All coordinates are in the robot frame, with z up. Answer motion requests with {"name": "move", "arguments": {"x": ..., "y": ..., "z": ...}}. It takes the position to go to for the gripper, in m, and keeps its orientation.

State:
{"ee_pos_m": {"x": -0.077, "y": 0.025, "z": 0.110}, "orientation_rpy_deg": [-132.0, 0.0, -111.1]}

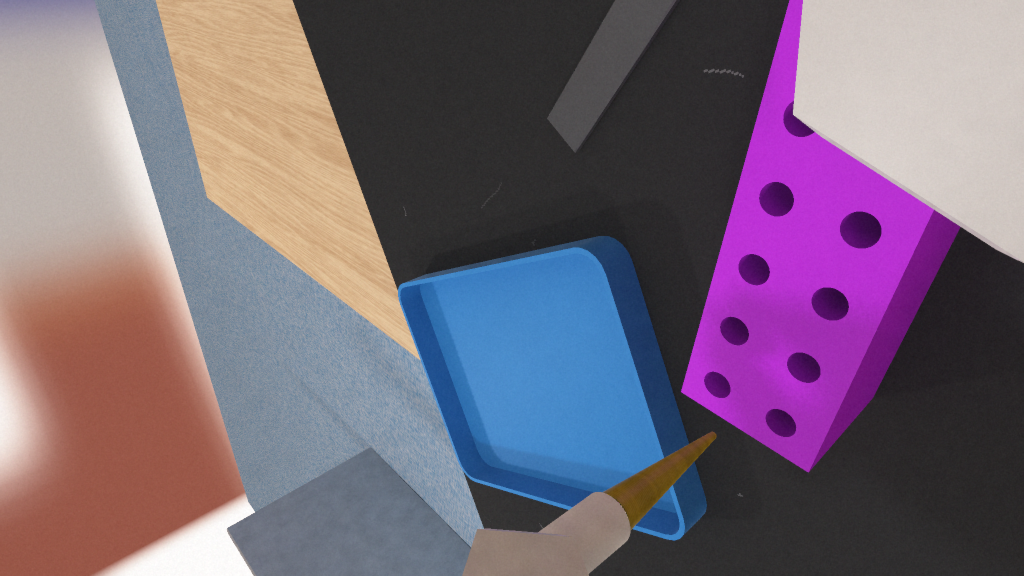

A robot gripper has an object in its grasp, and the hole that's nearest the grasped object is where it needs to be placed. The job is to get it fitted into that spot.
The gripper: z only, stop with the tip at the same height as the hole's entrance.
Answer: {"name": "move", "arguments": {"x": -0.077, "y": 0.025, "z": 0.066}}
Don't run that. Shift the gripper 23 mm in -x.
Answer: {"name": "move", "arguments": {"x": -0.100, "y": 0.025, "z": 0.110}}
